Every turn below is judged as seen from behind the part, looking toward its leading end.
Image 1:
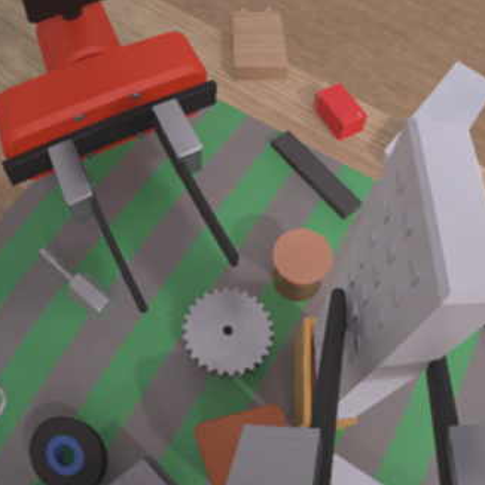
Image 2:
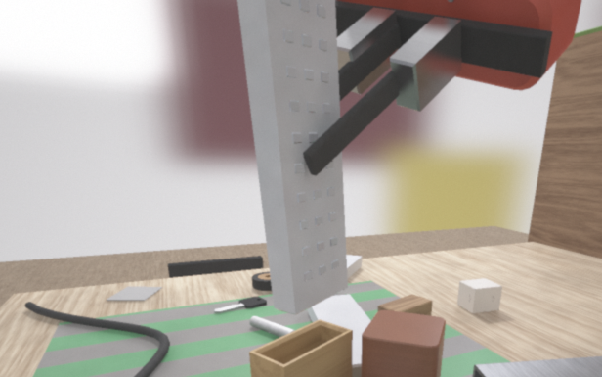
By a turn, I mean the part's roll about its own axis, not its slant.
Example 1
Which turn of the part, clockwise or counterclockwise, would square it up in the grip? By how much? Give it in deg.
clockwise, 5 degrees
